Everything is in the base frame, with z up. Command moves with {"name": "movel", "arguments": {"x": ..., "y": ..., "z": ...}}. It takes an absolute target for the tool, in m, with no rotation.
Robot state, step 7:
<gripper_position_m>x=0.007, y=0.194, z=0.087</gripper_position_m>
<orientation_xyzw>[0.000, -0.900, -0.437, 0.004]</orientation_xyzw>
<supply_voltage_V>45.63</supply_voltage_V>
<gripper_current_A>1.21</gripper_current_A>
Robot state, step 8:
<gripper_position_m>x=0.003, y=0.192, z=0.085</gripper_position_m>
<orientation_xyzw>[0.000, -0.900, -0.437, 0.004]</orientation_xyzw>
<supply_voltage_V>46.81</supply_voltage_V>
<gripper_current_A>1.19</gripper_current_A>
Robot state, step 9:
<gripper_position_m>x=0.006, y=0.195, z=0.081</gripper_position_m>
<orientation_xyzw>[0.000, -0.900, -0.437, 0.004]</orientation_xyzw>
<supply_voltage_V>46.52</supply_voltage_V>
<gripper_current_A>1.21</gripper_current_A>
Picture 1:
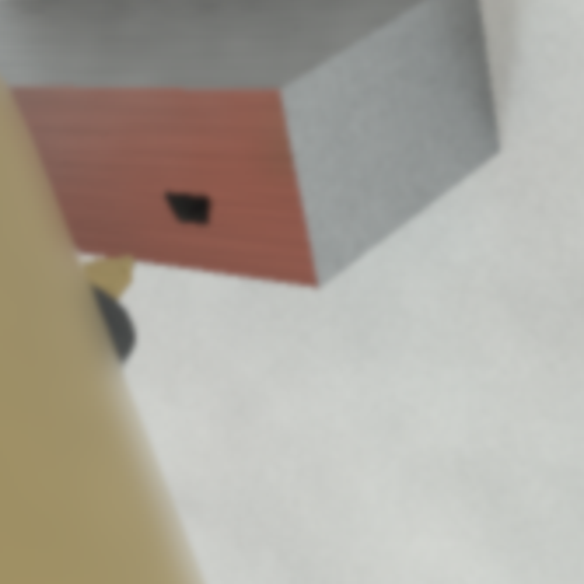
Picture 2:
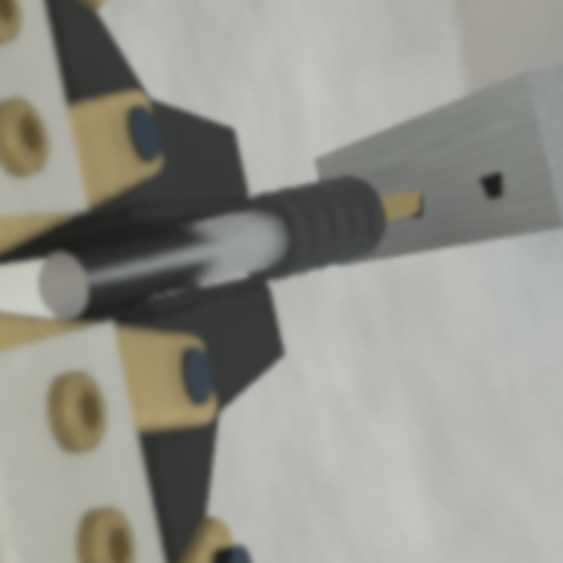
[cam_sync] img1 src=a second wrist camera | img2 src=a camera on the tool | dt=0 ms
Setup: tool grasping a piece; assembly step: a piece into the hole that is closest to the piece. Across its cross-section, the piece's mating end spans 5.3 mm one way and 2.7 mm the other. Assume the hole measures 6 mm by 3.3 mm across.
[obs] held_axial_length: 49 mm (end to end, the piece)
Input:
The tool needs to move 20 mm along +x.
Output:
{"name": "movel", "arguments": {"x": 0.026, "y": 0.195, "z": 0.081}}
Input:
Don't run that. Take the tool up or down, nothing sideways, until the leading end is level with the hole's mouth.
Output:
{"name": "movel", "arguments": {"x": 0.006, "y": 0.195, "z": 0.067}}
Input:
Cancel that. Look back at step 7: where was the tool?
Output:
x=0.007, y=0.194, z=0.087
